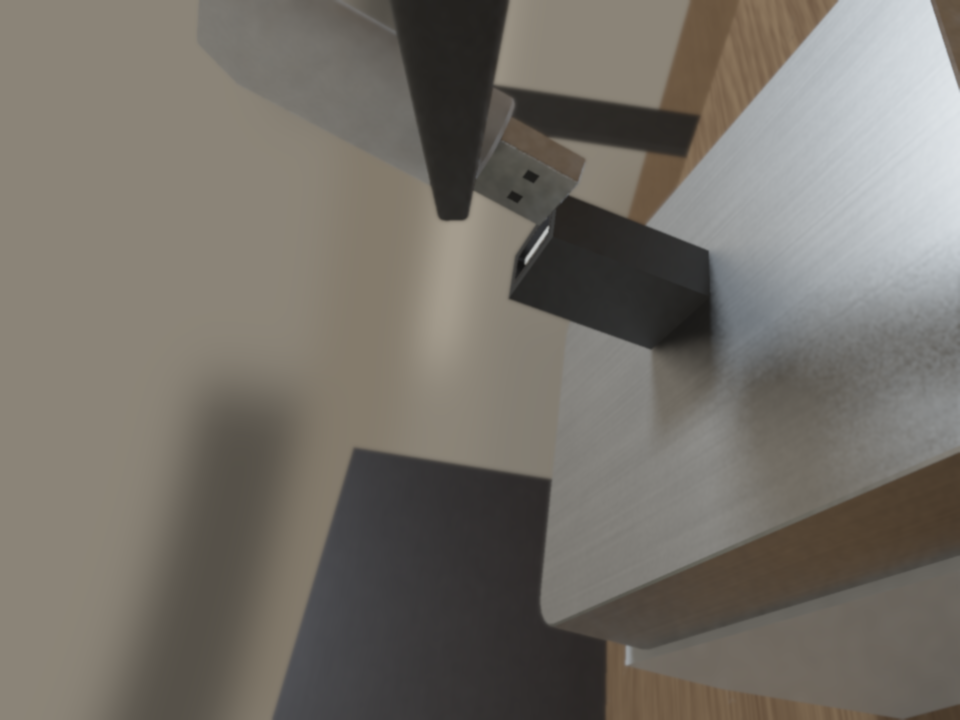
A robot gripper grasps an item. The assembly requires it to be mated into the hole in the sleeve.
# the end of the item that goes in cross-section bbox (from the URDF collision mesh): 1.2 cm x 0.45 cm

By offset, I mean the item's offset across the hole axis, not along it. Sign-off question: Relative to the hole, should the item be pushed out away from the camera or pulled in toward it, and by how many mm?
Out away from the camera, 13.6 mm
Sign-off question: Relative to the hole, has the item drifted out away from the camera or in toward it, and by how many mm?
In toward the camera, 13.6 mm
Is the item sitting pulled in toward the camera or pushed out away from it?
Pulled in toward the camera, 13.6 mm.
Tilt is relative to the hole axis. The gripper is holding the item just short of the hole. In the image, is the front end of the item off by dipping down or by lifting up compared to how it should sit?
down
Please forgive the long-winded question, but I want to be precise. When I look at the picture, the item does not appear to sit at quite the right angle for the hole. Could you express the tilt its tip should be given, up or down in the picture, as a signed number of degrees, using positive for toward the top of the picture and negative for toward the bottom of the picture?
+7°
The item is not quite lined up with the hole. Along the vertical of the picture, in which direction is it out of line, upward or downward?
Upward
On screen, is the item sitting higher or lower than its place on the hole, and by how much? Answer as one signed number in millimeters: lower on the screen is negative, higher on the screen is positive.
+8.7 mm
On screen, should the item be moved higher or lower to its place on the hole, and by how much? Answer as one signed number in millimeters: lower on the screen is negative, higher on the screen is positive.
-8.7 mm
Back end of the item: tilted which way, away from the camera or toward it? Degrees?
Away from the camera, 2°
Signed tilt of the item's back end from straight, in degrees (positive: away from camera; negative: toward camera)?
+2°
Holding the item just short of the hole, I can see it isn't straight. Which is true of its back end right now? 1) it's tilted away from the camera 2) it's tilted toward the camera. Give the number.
1
